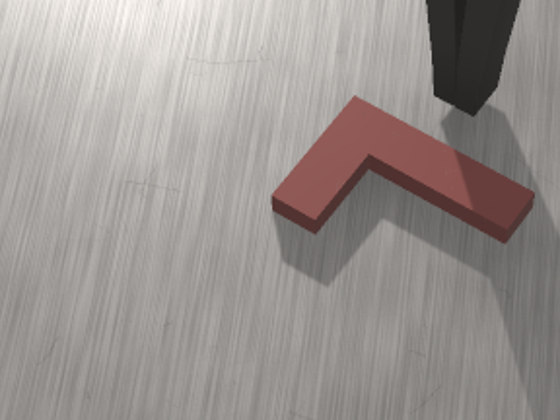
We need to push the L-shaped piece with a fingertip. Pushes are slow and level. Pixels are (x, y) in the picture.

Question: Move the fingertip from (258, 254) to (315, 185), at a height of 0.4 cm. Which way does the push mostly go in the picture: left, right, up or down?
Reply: up

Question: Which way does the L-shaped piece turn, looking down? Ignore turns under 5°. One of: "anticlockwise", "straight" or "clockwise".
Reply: clockwise
